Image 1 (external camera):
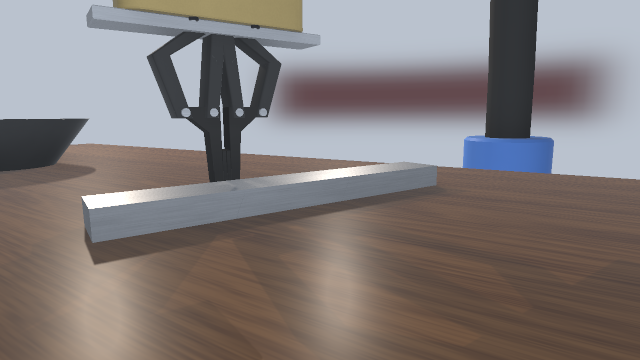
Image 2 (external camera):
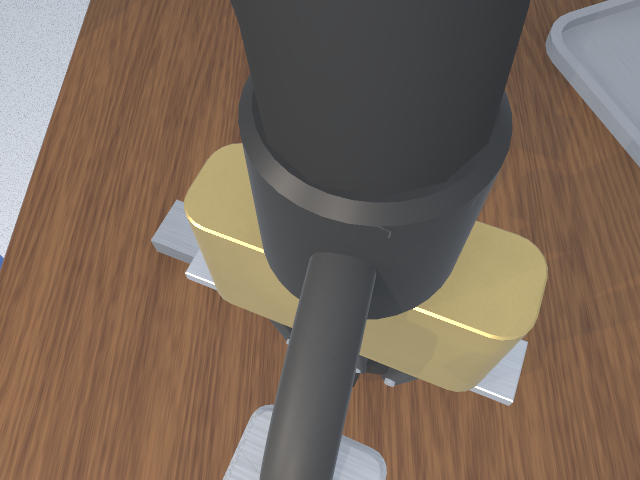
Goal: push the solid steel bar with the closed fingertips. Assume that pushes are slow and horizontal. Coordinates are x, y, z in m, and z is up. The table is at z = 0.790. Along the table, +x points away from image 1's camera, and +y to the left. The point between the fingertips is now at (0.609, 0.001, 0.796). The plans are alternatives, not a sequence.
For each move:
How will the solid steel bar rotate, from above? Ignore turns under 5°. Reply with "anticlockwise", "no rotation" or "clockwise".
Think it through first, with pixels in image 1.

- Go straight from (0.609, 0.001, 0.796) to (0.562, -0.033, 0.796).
Center of mass: (297, 189)
Path: (224, 184) to (272, 201)
Looking along the push, its line passes 0.025 m right of the center of mass.
Pushing on the right turns it counterclockwise.
Answer: anticlockwise

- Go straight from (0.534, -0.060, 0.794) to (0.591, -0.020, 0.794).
Center of mass: (297, 189)
Path: (332, 221) to (254, 193)
Looking along the push, its line passes 0.019 m left of the center of mass.
Pushing on the left turns it clockwise.
Answer: clockwise
